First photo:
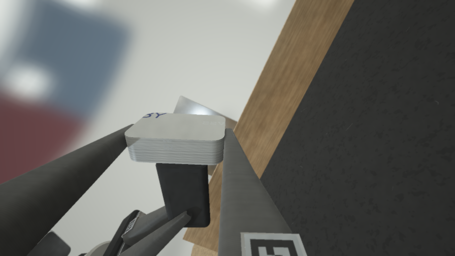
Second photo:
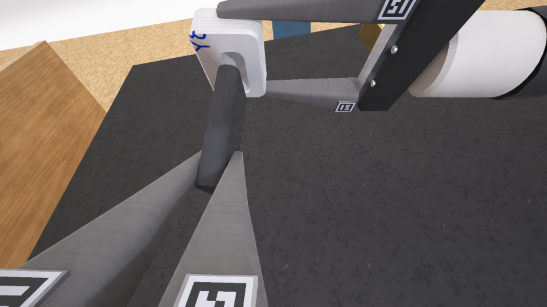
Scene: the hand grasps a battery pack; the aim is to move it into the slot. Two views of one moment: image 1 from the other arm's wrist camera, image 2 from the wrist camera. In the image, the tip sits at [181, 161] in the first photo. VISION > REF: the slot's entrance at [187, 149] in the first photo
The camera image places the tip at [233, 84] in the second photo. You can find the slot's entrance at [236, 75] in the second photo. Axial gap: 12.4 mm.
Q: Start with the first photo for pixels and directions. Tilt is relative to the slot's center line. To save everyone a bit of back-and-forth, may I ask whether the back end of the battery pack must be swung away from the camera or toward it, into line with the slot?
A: Toward
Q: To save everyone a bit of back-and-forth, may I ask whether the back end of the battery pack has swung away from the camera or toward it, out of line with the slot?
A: Away
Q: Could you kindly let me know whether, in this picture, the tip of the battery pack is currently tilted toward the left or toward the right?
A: The tip is tilted toward the left.
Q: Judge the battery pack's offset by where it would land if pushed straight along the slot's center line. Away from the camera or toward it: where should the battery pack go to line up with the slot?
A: Toward it
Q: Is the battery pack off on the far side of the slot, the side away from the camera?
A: Yes
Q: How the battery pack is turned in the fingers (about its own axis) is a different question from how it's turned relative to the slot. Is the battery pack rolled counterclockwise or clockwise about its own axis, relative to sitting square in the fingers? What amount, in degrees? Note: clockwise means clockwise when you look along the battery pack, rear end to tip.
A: counterclockwise, 2°
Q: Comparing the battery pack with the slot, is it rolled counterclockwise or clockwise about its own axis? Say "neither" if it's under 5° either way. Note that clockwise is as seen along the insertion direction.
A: neither
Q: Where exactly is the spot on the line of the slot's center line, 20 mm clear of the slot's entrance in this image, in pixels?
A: [188, 169]
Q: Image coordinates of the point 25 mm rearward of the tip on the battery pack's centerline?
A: [184, 184]
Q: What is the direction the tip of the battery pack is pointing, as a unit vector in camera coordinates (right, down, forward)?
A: [0.02, -0.88, -0.48]
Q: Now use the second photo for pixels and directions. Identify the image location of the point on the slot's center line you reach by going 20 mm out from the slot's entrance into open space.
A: [234, 97]
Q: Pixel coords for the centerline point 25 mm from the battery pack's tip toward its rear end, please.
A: [228, 115]
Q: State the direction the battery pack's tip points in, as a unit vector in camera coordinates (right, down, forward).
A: [0.08, -0.95, 0.31]
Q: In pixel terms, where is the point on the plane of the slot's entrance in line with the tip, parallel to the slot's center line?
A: [235, 70]
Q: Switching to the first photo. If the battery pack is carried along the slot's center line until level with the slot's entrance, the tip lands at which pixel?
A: [180, 149]
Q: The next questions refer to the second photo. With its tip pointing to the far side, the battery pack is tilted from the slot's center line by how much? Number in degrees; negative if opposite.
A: -2
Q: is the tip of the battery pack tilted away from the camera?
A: no
